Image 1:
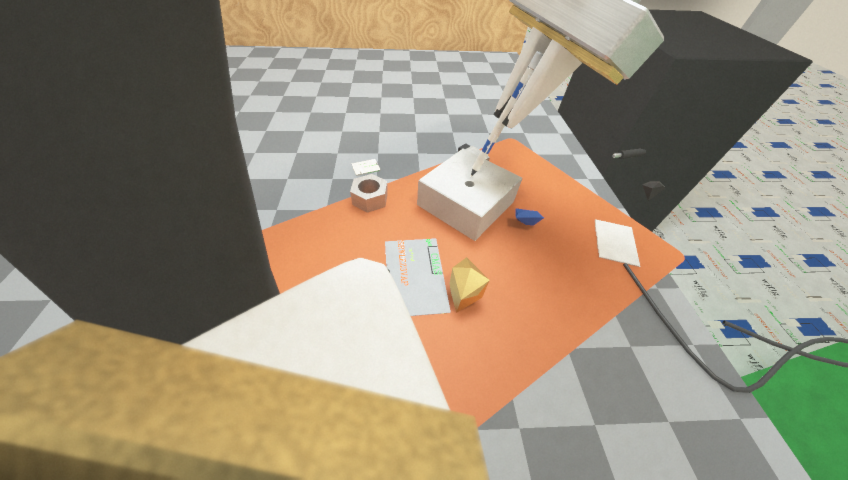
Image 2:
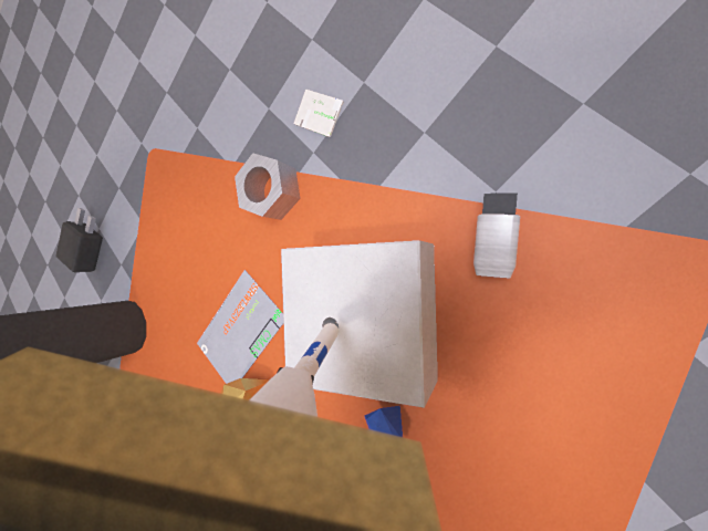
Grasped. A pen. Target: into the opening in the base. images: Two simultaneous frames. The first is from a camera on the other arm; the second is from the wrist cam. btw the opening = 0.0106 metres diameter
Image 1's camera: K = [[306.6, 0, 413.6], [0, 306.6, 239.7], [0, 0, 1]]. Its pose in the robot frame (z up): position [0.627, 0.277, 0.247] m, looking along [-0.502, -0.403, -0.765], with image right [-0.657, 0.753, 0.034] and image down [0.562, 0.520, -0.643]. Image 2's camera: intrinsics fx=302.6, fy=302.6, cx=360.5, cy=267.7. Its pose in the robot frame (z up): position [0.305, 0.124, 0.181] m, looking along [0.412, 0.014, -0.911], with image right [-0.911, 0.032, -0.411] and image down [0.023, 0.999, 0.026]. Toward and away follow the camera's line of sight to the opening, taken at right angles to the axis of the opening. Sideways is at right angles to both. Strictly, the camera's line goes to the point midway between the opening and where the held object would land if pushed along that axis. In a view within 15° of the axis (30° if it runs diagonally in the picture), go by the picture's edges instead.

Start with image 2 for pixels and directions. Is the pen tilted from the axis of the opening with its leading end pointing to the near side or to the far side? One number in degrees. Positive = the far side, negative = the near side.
+10

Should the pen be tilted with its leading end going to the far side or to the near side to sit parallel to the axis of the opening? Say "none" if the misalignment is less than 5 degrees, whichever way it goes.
near side

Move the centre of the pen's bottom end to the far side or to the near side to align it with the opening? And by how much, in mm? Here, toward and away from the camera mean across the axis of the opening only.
6.8 mm to the far side

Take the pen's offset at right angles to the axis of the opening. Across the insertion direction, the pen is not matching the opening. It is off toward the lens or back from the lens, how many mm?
Toward the lens, 6.8 mm.

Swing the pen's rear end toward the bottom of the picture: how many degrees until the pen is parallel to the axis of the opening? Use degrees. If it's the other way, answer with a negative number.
-15

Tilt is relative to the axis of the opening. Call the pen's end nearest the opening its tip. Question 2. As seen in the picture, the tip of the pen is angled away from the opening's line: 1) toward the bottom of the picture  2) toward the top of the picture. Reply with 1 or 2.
2
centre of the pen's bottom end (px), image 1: (470, 177)
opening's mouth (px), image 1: (469, 183)
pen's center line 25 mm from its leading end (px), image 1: (481, 157)
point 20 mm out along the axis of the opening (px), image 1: (472, 168)
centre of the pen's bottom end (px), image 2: (336, 322)
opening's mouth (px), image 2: (330, 326)
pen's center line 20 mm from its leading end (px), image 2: (326, 338)
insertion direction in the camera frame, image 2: [0.41, -0.03, 0.91]
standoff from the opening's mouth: 3.9 mm
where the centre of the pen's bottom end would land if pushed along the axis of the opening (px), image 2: (339, 321)
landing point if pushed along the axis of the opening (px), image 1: (470, 179)

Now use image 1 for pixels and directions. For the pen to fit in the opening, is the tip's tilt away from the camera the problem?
No
